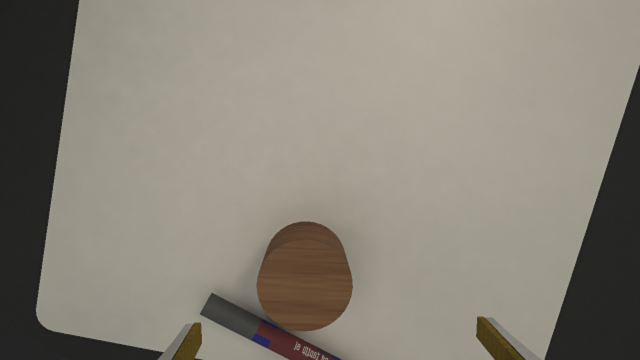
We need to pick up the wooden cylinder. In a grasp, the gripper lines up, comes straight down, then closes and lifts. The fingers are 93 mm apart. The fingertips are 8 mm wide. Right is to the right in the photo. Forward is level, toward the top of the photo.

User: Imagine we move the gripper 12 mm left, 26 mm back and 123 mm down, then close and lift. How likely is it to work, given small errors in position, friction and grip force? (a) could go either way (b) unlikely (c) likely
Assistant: c
